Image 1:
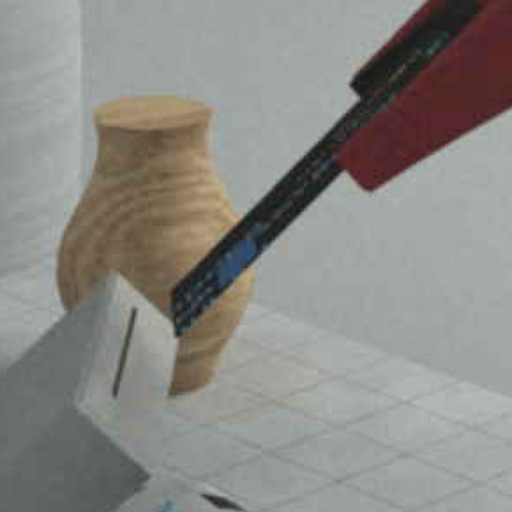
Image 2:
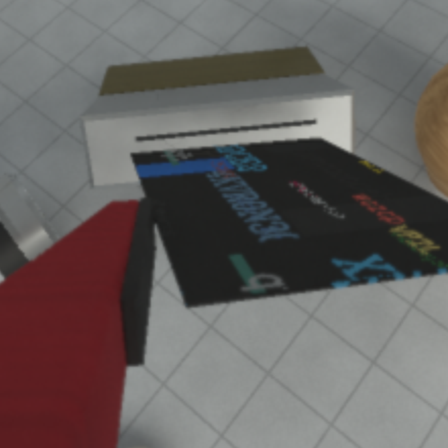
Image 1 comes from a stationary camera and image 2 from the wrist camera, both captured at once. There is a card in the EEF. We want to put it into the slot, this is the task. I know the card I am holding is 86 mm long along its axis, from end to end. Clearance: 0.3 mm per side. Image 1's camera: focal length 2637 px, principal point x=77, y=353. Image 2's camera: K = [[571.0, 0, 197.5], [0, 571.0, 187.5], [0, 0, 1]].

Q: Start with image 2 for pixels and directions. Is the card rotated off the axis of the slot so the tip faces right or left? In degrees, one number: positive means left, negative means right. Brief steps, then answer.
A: Tip at x=227, y=146
50 mm back along its center line: x=289, y=200
If it were straight, that would be at x=243, y=206
The difference has a component of 46.8 px right
At about 5.13 px/mm, that's 46.8 / 5.13 = 9.1 mm
Its rear end leans asin(9.1 / 50) = 10° that way, so its tip points left
So: 10
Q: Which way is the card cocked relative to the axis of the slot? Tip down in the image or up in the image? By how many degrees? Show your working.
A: Tip at x=227, y=146
50 mm back along its center line: x=289, y=200
If it were straight, that would be at x=243, y=206
The difference has a component of 4.2 px up in the image
At about 4.85 px/mm, that's 4.2 / 4.85 = 0.9 mm
Its rear end leans asin(0.9 / 50) = 1° that way, so its tip points down in the image
So: Down, 1 degree
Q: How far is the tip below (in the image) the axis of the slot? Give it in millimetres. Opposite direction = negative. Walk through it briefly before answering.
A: Tip at x=227, y=146, slot at x=225, y=130
Gap along the axis ≈ 14.0 mm
Pushed straight in, it lands at x=224, y=135
Its miss has a component of 4.8 px down in the image
Scale that way ≈ 3.27 px/mm
Offset = 4.8 / 3.27 = 1.5 mm
So: 1.5
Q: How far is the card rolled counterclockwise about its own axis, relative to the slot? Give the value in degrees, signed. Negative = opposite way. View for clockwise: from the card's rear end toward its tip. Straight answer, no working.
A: -3
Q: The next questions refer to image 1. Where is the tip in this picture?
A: x=172, y=314
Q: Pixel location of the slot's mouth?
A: x=125, y=350
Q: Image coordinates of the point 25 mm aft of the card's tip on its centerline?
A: x=252, y=234
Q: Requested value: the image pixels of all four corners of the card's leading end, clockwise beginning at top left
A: x=169, y=292, x=172, y=295, x=176, y=338, x=173, y=335
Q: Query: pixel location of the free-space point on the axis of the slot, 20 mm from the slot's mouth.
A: x=187, y=291
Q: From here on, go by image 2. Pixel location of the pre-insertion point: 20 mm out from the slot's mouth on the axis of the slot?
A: x=229, y=146
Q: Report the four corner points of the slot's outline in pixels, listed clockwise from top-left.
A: x=137, y=136, x=313, y=119, x=313, y=124, x=138, y=141
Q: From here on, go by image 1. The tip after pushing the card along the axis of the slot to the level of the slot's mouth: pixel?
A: x=129, y=355
